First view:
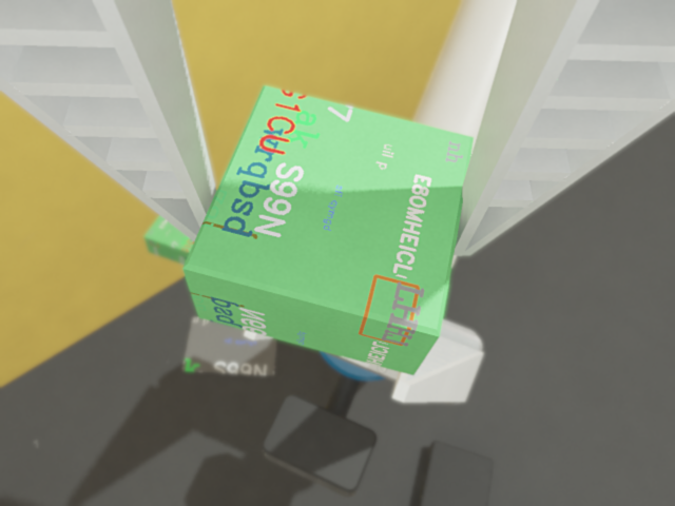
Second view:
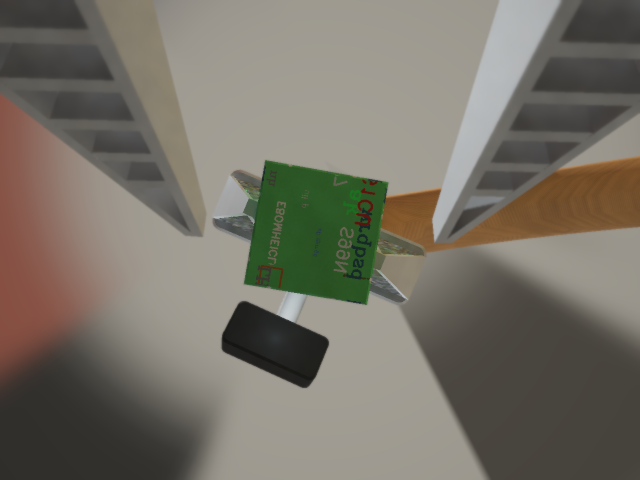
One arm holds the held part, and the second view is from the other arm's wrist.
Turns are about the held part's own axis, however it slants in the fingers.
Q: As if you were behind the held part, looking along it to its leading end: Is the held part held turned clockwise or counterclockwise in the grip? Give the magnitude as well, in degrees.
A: Clockwise, 13°

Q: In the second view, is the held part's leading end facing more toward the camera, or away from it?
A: Toward

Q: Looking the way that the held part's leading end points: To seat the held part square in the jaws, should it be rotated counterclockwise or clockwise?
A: Counterclockwise
